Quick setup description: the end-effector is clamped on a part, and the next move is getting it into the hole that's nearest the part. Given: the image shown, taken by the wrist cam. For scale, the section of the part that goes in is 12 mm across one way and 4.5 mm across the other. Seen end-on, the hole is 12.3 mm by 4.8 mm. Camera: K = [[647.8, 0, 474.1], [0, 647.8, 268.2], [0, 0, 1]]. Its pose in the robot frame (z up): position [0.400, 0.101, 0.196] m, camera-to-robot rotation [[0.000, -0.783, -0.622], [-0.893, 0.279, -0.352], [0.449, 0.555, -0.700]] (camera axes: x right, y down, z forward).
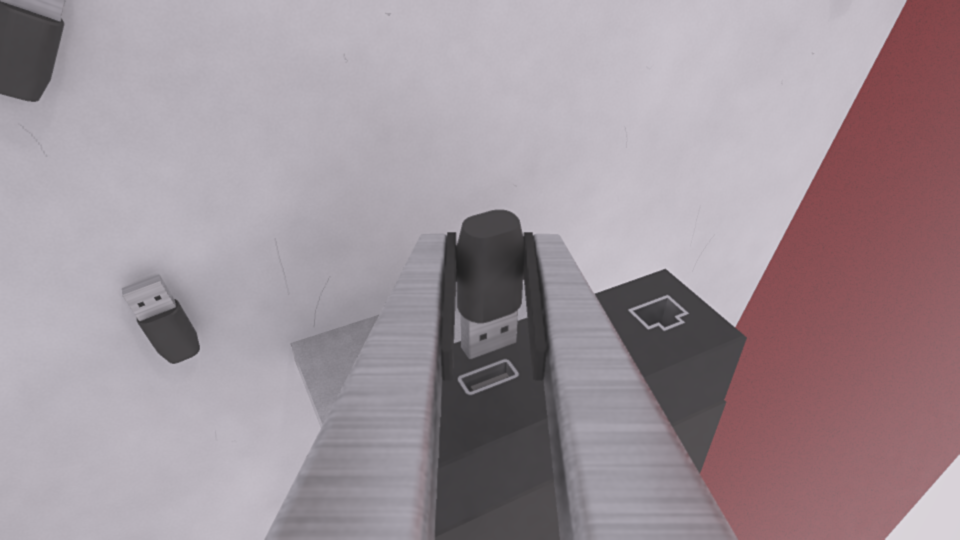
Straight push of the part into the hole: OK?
Yes. It's lined up and straight, so guide it straight in.
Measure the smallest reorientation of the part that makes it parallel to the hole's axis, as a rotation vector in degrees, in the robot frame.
[0, 0, 0]
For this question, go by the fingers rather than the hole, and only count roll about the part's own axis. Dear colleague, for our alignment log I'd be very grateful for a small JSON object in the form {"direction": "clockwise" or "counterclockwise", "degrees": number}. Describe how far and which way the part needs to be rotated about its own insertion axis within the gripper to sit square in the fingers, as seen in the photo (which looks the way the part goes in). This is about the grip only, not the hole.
{"direction": "clockwise", "degrees": 27}
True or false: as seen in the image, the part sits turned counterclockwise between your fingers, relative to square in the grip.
True
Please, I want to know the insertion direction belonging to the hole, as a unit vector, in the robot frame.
[-1.00, 0.00, 0.00]
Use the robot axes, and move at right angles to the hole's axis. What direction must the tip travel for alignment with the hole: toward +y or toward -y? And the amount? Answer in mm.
0.1 mm -y
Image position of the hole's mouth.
(488, 376)
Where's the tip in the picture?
(488, 345)
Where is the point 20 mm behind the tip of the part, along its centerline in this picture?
(490, 276)
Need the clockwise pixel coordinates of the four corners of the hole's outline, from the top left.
(460, 378), (506, 361), (516, 374), (469, 392)
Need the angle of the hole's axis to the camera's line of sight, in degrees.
42
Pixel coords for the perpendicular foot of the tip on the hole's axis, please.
(488, 344)
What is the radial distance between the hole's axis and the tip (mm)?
0.1
